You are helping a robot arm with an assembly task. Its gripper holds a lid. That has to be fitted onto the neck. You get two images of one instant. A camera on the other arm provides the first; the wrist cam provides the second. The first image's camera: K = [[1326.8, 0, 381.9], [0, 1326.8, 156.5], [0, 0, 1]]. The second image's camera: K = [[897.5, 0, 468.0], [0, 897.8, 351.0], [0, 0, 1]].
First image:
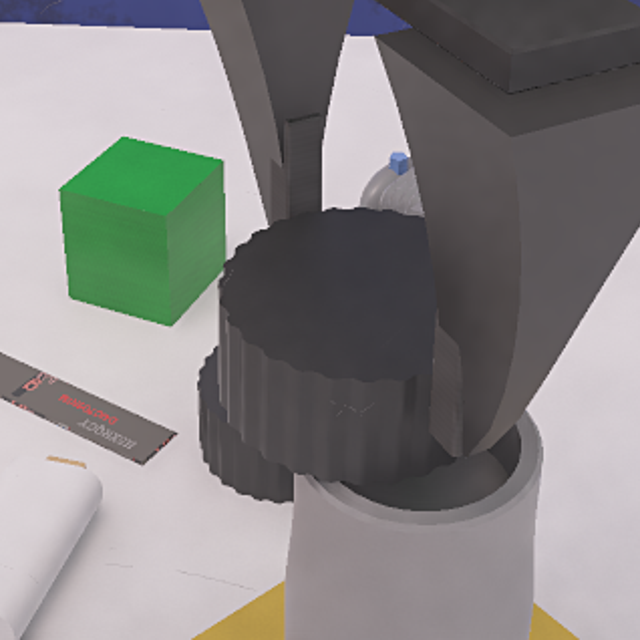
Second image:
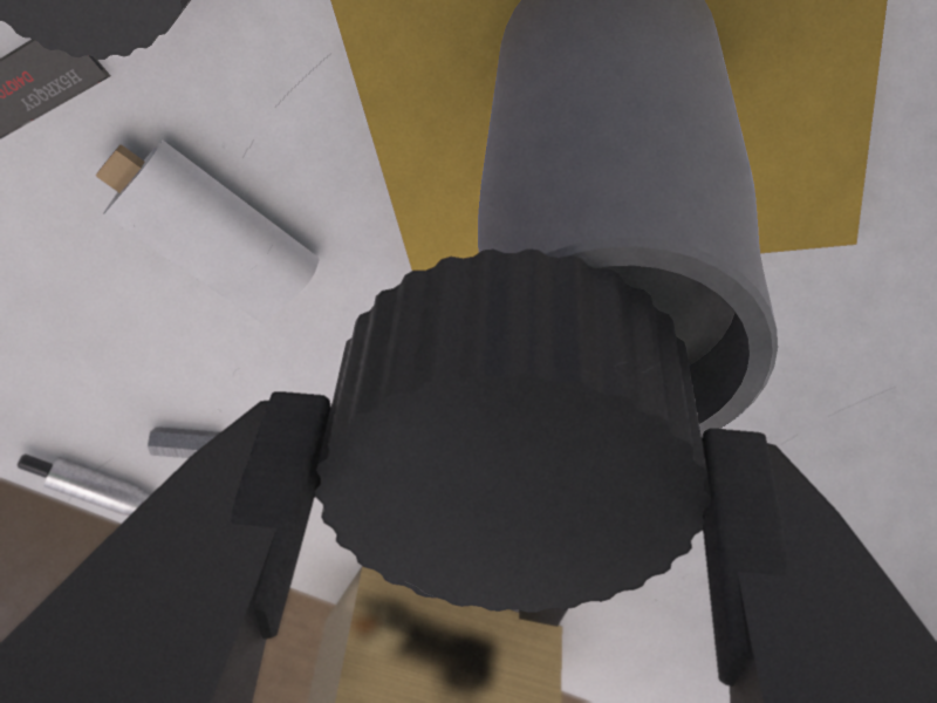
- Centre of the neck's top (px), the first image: (419, 437)
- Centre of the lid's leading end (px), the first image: (357, 384)
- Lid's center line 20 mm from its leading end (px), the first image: (363, 295)
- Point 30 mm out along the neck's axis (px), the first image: (428, 296)
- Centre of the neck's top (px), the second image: (620, 363)
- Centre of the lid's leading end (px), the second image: (513, 386)
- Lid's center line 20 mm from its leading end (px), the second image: (510, 497)
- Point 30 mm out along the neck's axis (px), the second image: (627, 540)
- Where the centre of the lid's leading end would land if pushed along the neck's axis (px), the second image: (514, 374)
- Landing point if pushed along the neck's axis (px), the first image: (357, 394)

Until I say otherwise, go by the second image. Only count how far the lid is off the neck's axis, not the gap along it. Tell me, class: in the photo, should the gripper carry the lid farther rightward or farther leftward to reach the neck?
It should carry it farther rightward.

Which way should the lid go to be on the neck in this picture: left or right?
right

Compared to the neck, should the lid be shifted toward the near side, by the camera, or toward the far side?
Toward the near side, 3 mm.

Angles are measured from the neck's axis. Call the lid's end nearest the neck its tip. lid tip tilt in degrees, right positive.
-2

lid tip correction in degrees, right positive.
2
